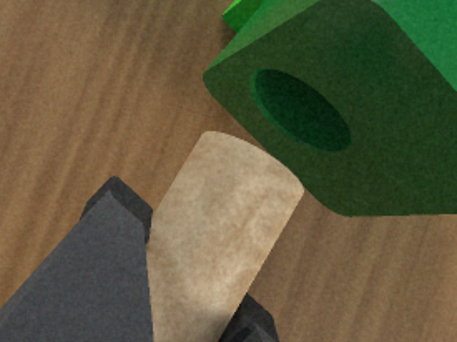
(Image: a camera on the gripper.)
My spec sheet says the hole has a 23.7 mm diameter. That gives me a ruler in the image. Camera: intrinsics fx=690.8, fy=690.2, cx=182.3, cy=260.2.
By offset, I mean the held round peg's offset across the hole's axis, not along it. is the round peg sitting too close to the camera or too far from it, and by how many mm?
too close to the camera, 7.0 mm

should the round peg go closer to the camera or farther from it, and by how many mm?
farther from the camera, 7.0 mm

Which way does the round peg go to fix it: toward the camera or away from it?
Away from the camera, 7.0 mm.

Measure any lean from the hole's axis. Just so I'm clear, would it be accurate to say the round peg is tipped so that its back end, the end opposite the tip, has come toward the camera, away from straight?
No

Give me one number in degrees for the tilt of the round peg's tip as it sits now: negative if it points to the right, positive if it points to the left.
+8°

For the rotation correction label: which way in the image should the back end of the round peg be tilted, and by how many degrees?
Left, 8°
